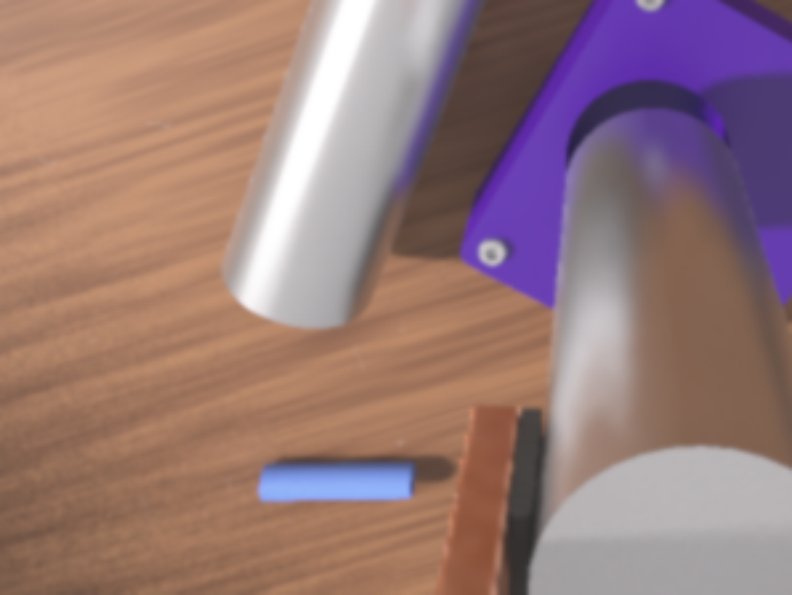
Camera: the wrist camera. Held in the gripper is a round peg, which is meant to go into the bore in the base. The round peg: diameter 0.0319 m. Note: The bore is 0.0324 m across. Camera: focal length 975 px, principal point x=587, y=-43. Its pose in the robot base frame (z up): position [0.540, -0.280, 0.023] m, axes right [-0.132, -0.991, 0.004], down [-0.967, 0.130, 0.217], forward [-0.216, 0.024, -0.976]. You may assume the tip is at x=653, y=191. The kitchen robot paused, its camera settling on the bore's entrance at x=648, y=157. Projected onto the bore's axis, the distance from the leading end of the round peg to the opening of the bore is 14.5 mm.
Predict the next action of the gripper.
It's lined up and straight, so push it straight in.

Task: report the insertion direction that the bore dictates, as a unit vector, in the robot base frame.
[0.00, 0.00, -1.00]

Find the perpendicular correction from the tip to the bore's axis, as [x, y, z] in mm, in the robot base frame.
[0.1, -0.1, 0.0]

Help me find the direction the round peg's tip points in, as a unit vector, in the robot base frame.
[-0.02, -0.02, -1.00]

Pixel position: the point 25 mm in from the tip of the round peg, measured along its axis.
x=660, y=261

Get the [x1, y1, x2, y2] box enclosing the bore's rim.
[566, 80, 730, 232]

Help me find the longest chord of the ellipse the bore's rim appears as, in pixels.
165

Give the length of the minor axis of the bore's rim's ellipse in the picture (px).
152

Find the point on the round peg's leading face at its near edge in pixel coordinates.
x=640, y=109

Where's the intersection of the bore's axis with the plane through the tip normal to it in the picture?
x=653, y=191

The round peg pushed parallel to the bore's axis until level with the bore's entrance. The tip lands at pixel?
x=648, y=158
